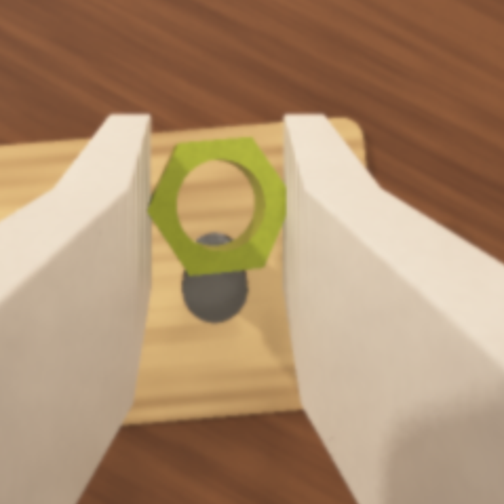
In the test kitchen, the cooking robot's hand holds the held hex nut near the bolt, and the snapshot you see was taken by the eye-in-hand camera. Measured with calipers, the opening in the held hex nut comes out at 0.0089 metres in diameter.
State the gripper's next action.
Tilt the held hex nut's tail end 7 deg to the left and 5 deg toward the bottom of the picture, pivoting on its leading end. Move the held hex nut 1.08 cm toward the bottom of the picture. Then slide it straight on.
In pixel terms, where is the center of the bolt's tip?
[214, 289]
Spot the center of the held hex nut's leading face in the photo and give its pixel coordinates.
[213, 202]
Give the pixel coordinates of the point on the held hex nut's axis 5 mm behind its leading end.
[219, 204]
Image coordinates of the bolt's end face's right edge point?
[247, 289]
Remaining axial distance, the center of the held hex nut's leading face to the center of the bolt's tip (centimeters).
Can't tell exactly from nearly end-on: roughly 0.60 to 1.70 cm. A look from the side would settle it.
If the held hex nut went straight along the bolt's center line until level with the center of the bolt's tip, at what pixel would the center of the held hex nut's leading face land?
[213, 193]
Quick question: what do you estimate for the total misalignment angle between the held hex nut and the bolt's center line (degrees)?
8
